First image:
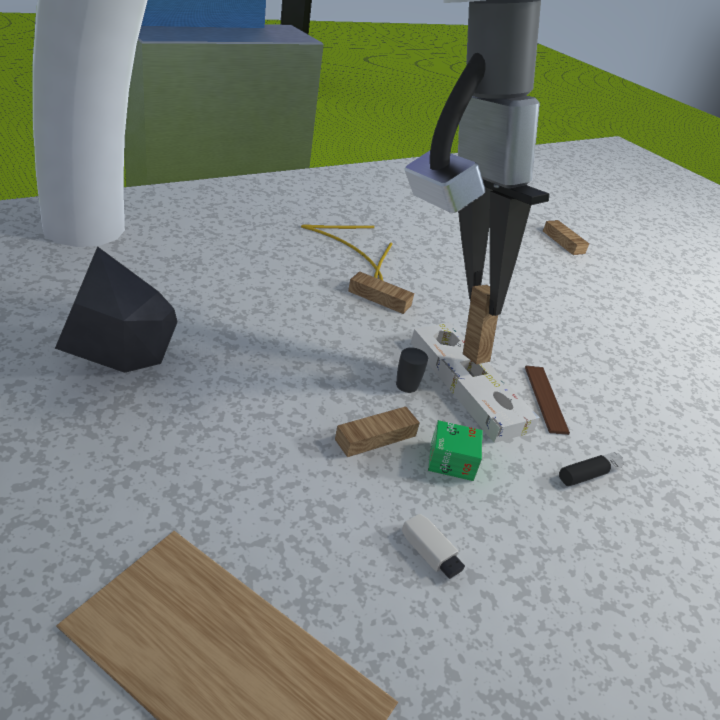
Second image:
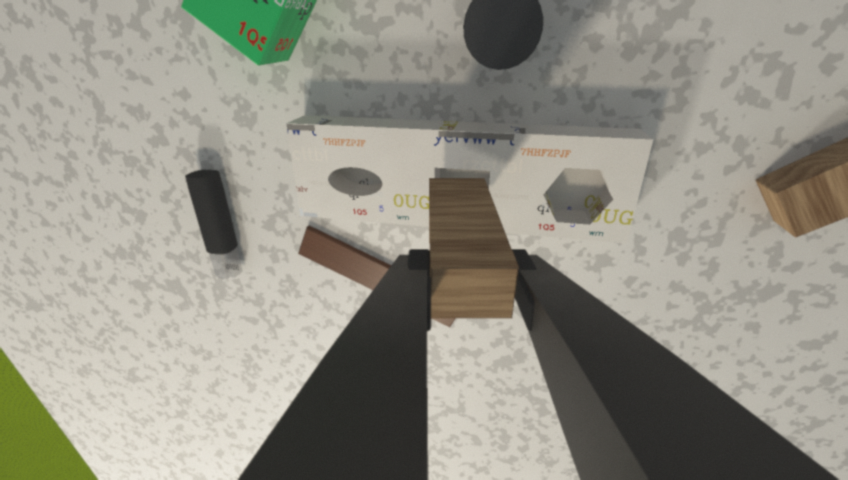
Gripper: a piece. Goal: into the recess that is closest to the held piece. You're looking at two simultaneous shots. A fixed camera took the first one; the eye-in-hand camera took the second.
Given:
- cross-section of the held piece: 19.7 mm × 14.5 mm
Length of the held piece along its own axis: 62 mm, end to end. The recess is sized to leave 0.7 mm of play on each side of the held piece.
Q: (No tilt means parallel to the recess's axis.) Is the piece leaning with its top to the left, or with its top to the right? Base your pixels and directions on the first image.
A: Top to the left
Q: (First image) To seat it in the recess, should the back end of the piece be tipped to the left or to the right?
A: right
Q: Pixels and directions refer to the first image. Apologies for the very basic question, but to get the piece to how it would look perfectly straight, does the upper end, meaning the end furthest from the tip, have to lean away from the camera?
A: No
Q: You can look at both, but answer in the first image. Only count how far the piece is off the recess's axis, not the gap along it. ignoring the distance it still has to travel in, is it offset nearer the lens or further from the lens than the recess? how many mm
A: nearer the lens, 1 mm
